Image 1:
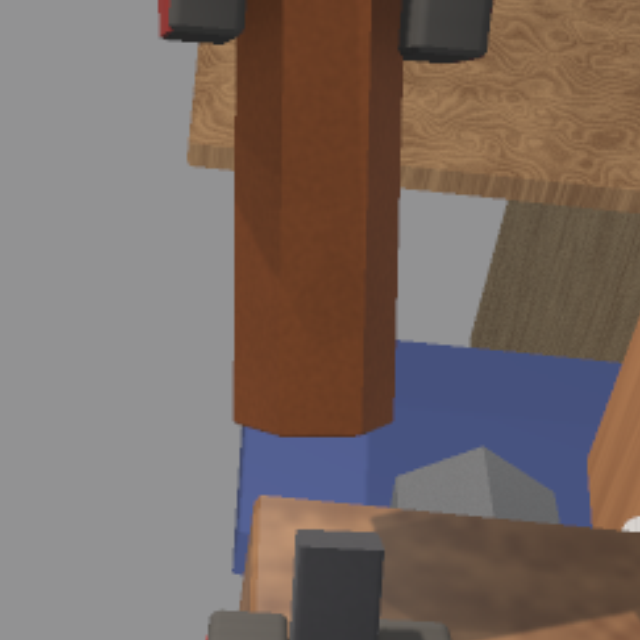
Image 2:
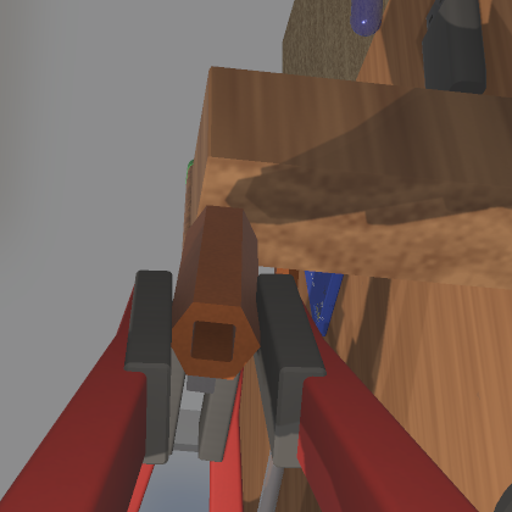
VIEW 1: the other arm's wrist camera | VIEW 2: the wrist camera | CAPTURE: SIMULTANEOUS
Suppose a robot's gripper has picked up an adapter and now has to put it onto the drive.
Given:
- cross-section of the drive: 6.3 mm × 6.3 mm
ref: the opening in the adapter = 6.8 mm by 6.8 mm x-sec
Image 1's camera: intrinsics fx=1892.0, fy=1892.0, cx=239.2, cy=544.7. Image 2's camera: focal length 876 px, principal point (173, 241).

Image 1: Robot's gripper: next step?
Tilt the adapter's tail end 3° to the right, pivoting on its leading end. Move the adapter 2.8 mm to the right and 36.1 mm toward the viewer. Then guide it straight on.
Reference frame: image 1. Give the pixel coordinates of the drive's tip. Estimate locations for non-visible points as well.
(339, 539)
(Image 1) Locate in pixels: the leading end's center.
(313, 424)
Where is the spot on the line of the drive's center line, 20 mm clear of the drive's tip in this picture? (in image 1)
(357, 273)
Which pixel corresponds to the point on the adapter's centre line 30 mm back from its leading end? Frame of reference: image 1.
(318, 95)
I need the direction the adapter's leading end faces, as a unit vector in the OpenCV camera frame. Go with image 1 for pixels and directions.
[-0.01, 0.97, 0.24]
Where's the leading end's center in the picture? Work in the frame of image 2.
(221, 235)
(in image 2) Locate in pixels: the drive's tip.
(201, 380)
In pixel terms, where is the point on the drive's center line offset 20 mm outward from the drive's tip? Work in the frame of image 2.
(201, 426)
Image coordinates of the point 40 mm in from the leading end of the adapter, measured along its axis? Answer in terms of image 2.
(215, 317)
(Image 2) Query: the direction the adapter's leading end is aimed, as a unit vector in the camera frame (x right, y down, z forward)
[0.08, -0.35, 0.93]
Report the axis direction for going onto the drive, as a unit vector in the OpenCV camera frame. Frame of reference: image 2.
[0.03, -0.33, 0.94]
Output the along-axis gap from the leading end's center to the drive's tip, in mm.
3.1 mm
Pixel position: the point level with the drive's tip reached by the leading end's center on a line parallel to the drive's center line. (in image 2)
(221, 230)
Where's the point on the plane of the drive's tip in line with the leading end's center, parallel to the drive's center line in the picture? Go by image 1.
(311, 456)
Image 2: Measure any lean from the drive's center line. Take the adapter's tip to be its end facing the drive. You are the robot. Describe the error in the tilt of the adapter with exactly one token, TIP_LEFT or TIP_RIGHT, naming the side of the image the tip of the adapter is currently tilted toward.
TIP_RIGHT
